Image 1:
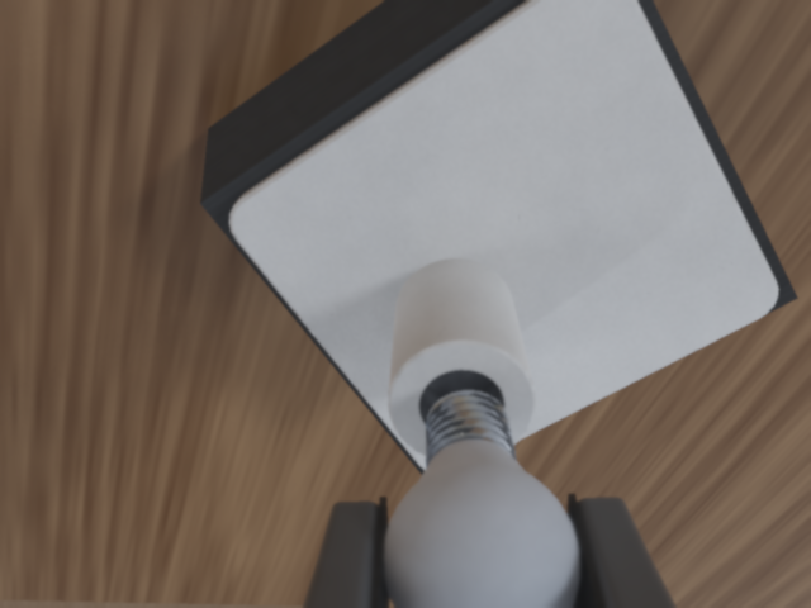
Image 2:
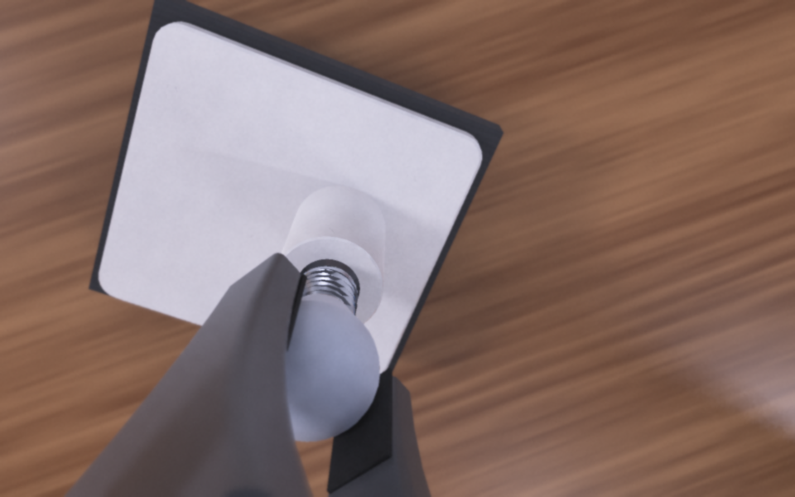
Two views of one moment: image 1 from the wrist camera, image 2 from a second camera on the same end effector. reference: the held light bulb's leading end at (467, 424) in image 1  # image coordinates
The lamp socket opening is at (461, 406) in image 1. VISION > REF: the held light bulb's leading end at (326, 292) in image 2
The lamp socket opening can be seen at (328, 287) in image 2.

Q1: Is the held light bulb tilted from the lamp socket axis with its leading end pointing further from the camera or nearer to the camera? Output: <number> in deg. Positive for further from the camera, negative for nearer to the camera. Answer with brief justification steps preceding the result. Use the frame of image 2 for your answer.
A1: Leading end at (326, 292)
30 mm back along its center line: (306, 387)
If it were straight, that would be at (307, 388)
The difference has a component of 0.6 px nearer to the camera
At about 5.59 px/mm, that's 0.6 / 5.59 = 0.1 mm
Its back end leans asin(0.1 / 30) = 0° that way
Answer: 0
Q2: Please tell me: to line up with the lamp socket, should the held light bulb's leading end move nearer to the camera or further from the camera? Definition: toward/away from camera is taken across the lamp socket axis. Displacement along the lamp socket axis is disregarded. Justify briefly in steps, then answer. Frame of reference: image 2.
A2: Image 2: leading end at (326, 292), lamp socket at (328, 287)
Image 1: leading end at (467, 424), lamp socket at (461, 406)
Let g be the gap along the axis, d the offset away from image 2's camera, and s the offset to the right in image 2
s ≈ 0.0 mm
In image 2 it looks 0.9 mm out along the axis: 0.47 g + 0.88 d = 0.9
In image 1 it looks 2.5 mm out along the axis: 0.56 g - 0.66 d + 0.5 s = 2.5
Solving: g = 3.5 mm, d = -0.8 mm
Answer: Further
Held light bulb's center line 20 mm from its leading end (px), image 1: (476, 524)
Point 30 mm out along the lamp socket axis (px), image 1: (474, 562)
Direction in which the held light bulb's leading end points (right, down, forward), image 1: [0.02, -0.44, 0.90]
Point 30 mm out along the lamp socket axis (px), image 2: (309, 379)
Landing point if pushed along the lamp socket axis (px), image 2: (328, 284)
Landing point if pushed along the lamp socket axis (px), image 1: (465, 410)
